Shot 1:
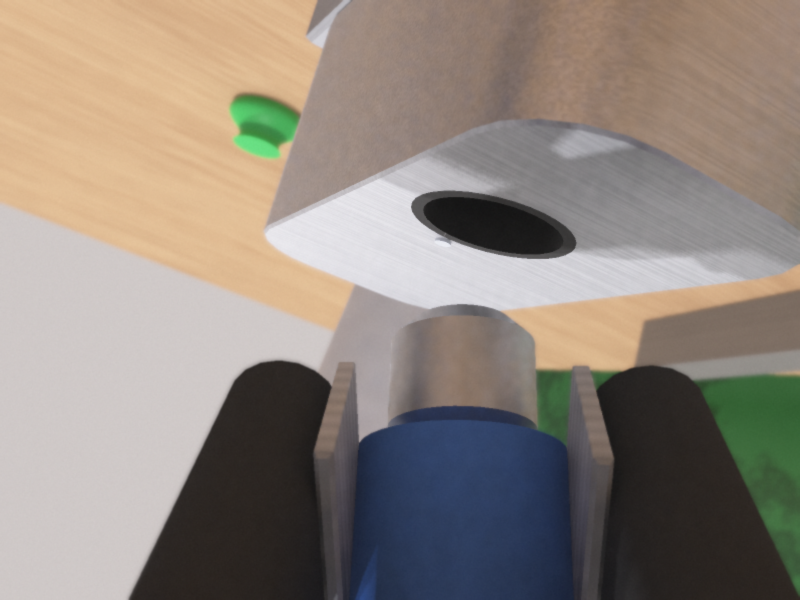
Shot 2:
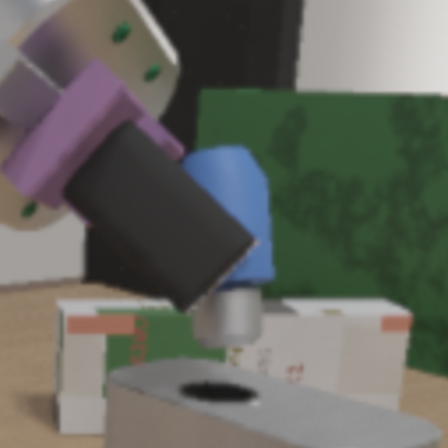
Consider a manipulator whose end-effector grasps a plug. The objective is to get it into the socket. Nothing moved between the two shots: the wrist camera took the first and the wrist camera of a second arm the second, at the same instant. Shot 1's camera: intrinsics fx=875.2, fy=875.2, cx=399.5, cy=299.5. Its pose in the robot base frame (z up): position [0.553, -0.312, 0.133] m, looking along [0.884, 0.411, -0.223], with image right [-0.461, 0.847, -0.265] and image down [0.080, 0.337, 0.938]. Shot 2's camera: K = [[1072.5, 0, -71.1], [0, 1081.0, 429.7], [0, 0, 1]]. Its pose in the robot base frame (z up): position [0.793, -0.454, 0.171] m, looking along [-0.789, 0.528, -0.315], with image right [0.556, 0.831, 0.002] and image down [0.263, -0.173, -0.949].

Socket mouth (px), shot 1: (492, 227)
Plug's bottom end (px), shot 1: (463, 325)
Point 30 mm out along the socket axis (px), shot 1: (421, 498)
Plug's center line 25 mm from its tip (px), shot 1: (460, 563)
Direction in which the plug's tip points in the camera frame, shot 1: [0.04, -0.90, 0.43]
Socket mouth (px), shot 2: (218, 392)
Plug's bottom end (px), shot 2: (229, 346)
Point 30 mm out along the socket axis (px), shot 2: (229, 261)
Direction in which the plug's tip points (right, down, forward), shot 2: [0.08, 1.00, 0.02]
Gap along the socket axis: 0.0111 m
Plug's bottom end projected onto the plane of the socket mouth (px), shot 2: (224, 393)
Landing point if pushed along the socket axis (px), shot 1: (487, 230)
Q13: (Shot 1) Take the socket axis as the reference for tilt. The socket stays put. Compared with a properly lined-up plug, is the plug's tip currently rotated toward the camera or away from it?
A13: The tip is rotated 12° away from the camera.
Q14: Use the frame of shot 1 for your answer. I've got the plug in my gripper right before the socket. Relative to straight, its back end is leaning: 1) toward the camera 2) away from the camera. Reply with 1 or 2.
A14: 1
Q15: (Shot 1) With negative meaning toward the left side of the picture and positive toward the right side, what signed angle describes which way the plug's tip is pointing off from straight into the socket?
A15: -13°
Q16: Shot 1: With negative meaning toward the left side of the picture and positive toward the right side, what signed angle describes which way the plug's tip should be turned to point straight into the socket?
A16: +13°
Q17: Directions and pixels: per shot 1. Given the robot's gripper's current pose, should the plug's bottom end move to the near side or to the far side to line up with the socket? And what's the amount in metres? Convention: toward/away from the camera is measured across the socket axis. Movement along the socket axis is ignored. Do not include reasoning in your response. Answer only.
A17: Near side, 0.0016 m
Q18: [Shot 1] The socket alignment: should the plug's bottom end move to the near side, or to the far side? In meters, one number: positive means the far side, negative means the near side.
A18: -0.0016
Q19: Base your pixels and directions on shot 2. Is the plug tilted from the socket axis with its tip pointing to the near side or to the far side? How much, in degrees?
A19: Near side, 15°
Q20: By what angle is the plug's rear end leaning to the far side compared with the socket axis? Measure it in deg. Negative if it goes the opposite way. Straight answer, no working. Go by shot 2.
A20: 15
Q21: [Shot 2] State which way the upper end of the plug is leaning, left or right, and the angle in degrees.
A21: Left, 9 degrees
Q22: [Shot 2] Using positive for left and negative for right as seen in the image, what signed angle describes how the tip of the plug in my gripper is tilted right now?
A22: -9°
